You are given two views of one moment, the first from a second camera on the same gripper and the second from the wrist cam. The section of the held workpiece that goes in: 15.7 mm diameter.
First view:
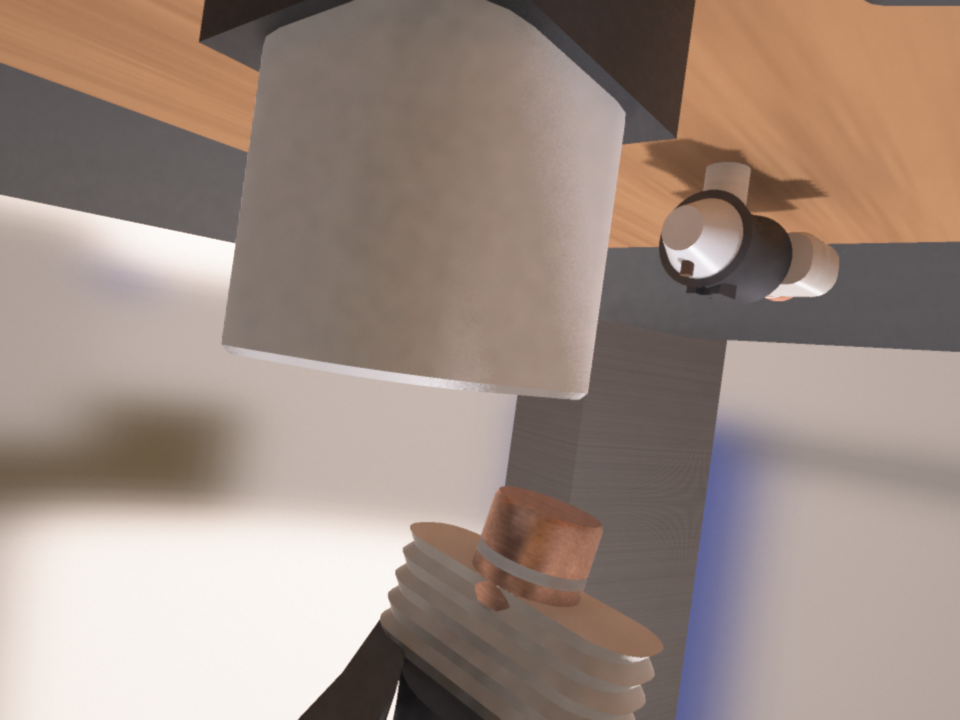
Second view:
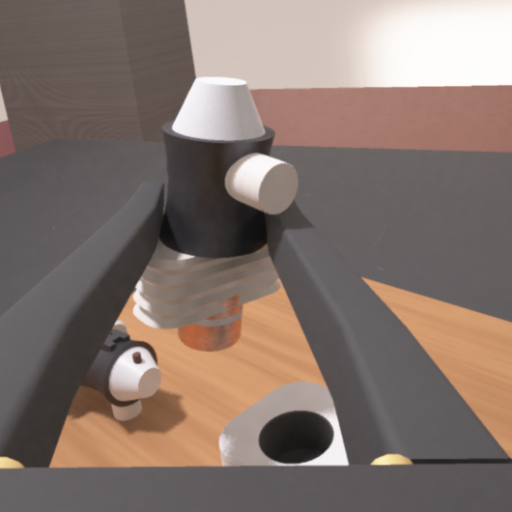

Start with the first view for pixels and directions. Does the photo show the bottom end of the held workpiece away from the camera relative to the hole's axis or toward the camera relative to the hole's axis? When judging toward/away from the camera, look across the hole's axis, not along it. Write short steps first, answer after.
The first view: tip at (550, 505), hole at (425, 378)
The second view: tip at (209, 335), hole at (296, 435)
Let g be the gap along the axis, d the offset away from the first view's camera, and s the offset to the right in the first view
s ≈ 16.9 mm
In the first view it looks 15.2 mm out along the axis: 1.0 g - 0.03 d = 15.2
In the second view it looks 25.7 mm out along the axis: 0.77 g + 0.64 d - 0.04 s = 25.7
Solving: g = 15.9 mm, d = 22.1 mm
Answer: Away
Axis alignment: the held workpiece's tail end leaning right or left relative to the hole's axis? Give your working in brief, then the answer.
Tip at (550, 505)
20 mm back along its center line: (504, 642)
If it were straight, that would be at (530, 649)
The difference has a component of 26.4 px left
At about 7.24 px/mm, that's 26.4 / 7.24 = 3.6 mm
Its tail end leans asin(3.6 / 20) = 10° that way, so its tip points right
Answer: Left
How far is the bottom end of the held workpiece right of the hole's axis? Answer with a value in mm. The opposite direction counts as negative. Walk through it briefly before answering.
Tip at (550, 505), hole at (425, 378)
Gap along the axis ≈ 15.9 mm
Pushed straight in, it lands at (565, 392)
Its miss has a component of 138.7 px right
Scale that way ≈ 8.18 px/mm
Offset = 138.7 / 8.18 = 17.0 mm
Answer: 17.0
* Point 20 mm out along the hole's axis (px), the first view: (399, 566)
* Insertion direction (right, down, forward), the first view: [0.14, -0.99, 0.01]
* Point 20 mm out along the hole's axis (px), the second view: (286, 359)
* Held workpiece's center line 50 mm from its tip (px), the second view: (218, 140)
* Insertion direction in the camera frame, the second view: [0.11, 0.95, 0.28]
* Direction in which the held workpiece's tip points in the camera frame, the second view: [-0.08, 0.96, 0.26]
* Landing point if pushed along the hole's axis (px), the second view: (218, 389)
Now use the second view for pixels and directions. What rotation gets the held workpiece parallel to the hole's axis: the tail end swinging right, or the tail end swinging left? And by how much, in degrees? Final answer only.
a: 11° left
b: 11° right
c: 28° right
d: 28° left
a
